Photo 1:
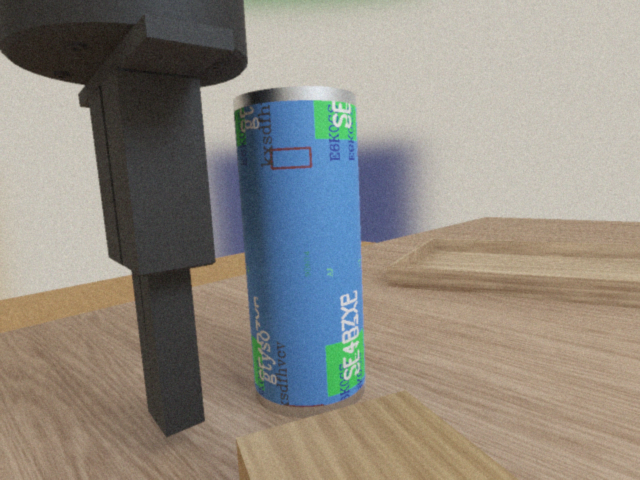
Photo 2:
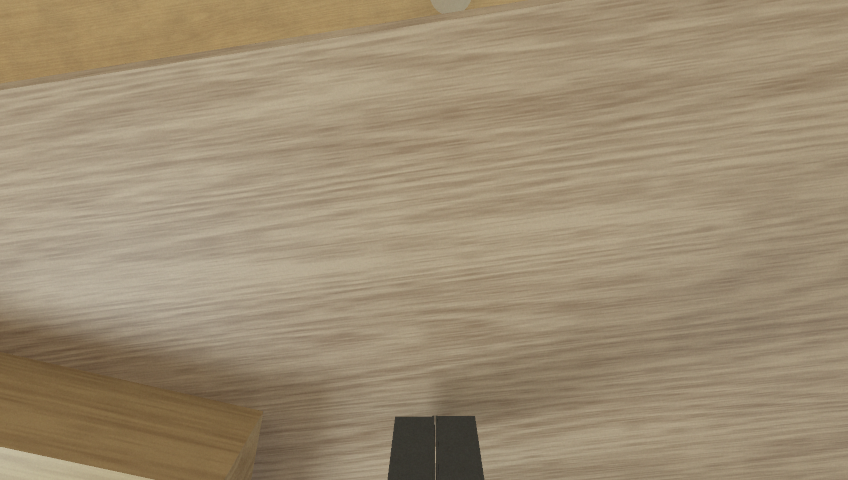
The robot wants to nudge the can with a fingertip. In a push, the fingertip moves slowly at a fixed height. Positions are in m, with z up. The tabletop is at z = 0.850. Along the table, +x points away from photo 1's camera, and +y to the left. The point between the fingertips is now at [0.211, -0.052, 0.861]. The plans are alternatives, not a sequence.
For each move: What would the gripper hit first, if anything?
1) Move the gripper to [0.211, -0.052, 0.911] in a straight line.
Nothing
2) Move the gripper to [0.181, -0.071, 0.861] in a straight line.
Nothing
